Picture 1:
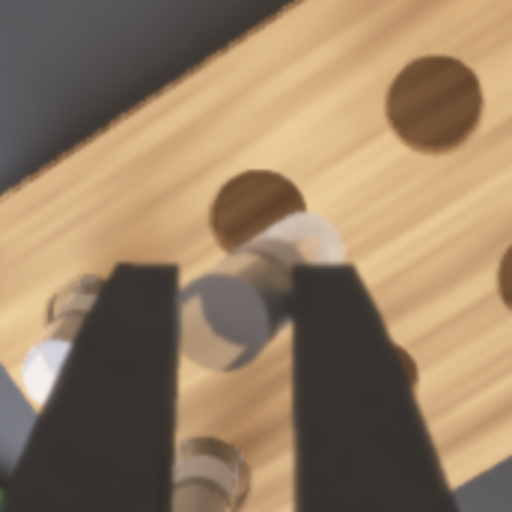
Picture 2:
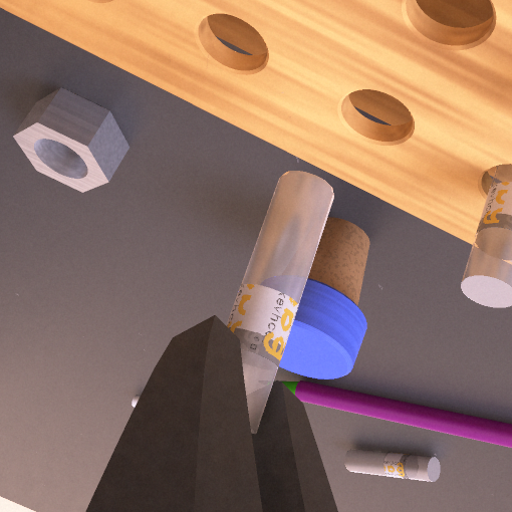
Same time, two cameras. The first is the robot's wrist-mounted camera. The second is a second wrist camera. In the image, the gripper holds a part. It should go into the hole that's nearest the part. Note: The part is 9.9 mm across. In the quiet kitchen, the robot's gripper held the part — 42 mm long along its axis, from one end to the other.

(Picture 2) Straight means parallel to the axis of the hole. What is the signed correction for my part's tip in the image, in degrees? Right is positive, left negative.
4°

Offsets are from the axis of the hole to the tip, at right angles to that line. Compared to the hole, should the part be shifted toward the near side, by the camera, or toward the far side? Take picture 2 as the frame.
Toward the far side, 4.0 mm.

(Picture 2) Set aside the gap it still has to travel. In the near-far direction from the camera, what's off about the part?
It's too near the camera.

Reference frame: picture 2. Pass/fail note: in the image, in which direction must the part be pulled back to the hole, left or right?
Right

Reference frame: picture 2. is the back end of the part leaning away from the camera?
yes

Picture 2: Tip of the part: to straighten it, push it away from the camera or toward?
Away
